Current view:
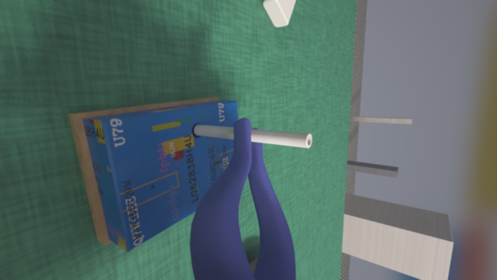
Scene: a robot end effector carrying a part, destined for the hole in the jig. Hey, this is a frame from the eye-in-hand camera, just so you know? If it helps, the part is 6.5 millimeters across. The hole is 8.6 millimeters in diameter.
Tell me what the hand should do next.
It's lined up and straight, so guide it straight in.
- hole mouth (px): (198,130)
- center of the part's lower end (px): (198,130)
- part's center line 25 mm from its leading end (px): (229,133)
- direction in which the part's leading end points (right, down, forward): [-0.81, -0.09, 0.58]
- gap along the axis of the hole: 0.2 mm
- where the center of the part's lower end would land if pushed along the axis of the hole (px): (197,130)
